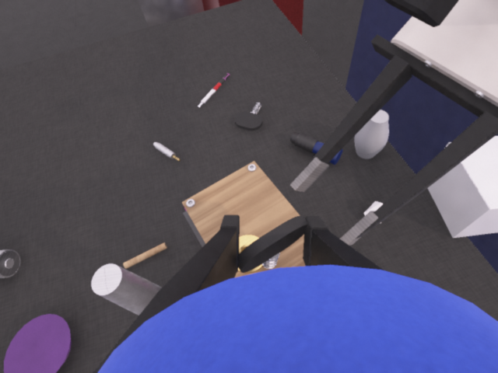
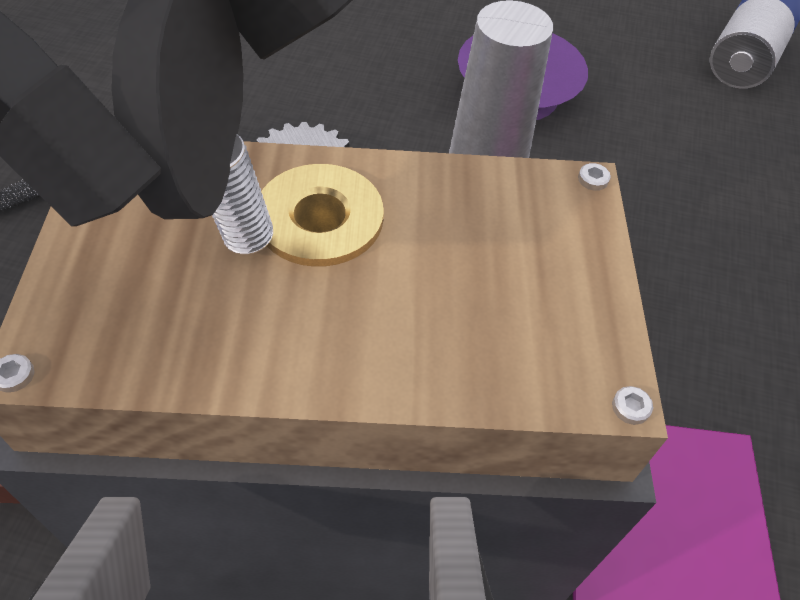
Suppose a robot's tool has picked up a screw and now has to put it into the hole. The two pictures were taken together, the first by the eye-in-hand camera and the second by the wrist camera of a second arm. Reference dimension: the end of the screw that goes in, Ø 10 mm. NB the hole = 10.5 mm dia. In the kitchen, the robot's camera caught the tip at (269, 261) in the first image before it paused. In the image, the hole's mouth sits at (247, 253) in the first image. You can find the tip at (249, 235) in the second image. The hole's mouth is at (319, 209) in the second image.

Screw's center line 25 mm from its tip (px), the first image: (271, 250)
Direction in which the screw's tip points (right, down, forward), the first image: [0.00, 0.47, 0.88]
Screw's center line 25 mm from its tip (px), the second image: (213, 142)
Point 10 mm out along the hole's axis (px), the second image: (317, 173)
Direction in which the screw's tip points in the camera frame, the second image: [0.07, 0.54, 0.84]
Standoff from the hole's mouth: 0.7 mm
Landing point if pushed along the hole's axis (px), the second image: (249, 237)
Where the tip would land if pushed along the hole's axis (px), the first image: (269, 261)
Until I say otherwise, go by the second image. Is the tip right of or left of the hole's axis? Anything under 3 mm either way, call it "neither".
Left
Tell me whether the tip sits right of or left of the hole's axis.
Left
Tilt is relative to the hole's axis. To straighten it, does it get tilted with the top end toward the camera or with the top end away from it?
Top away
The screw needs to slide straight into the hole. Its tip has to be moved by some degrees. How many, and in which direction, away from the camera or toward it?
2 degrees, toward the camera.
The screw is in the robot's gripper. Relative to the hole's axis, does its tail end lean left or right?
Left
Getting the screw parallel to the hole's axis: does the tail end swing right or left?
Right
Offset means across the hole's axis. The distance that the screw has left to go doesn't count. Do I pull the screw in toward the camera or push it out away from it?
Push it out away from the camera, 5.6 mm.
